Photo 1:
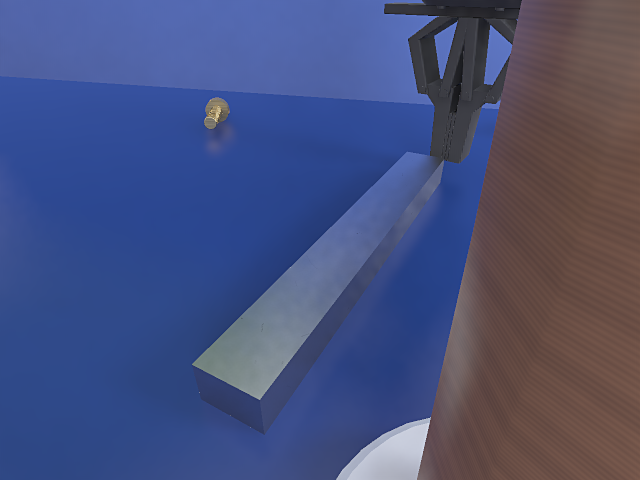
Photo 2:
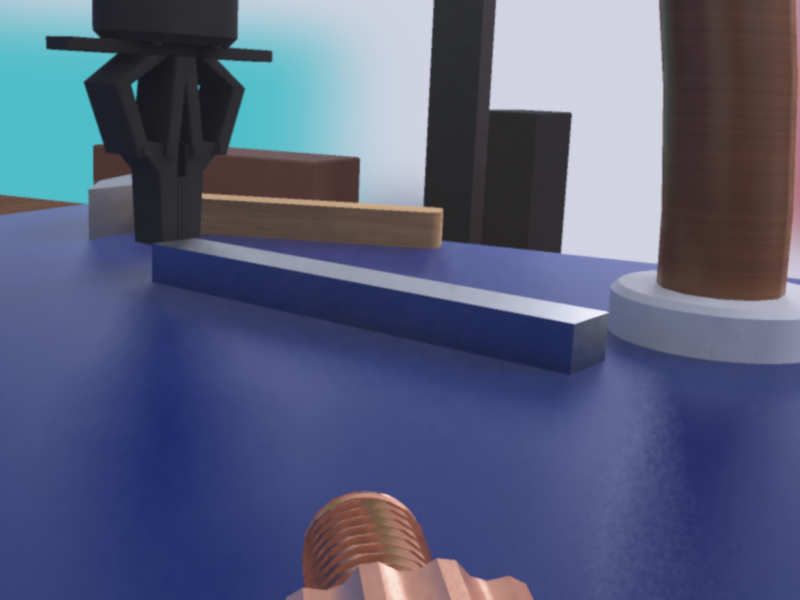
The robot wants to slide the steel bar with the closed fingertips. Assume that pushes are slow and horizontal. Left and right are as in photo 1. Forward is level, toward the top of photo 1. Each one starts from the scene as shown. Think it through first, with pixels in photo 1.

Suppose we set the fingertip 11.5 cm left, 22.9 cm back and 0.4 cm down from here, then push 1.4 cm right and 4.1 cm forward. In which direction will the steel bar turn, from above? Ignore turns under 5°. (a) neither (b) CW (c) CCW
Center of mass: [363, 238]
Path: [255, 479] to [309, 359]
Looking along the push, its line passes 0.1 cm right of the center of mass.
That leaves almost no lever to turn it.
Answer: a

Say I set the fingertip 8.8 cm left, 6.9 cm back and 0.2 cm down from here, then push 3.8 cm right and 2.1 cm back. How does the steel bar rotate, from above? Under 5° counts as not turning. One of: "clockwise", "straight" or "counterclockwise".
Center of mass: [363, 238]
Path: [335, 200] to [403, 217]
Looking along the push, its line passes 2.7 cm left of the center of mass.
Pushing on the left turns it clockwise.
Answer: clockwise

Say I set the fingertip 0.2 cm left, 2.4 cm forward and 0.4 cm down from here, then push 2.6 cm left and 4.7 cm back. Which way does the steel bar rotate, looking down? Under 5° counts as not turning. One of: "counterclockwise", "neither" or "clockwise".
Center of mass: [363, 238]
Path: [438, 149] to [418, 173]
The line of the push goes through the center of mass.
That leaves almost no lever to turn it.
Answer: neither

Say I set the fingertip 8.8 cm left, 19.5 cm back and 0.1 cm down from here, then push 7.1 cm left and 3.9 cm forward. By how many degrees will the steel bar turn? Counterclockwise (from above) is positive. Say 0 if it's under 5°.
Center of mass: [363, 238]
Path: [347, 368] to [173, 292]
Looking along the push, its line passes 8.3 cm left of the center of mass.
Pushing on the left turns it clockwise.
Answer: -32

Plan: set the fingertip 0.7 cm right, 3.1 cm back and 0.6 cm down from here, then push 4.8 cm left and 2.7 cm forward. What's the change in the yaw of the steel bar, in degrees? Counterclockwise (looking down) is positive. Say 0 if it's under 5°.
Center of mass: [363, 238]
Path: [471, 181] to [395, 165]
Looking along the push, its line passes 10.6 cm right of the center of mass.
Pushing on the right turns it counterclockwise.
Answer: 18
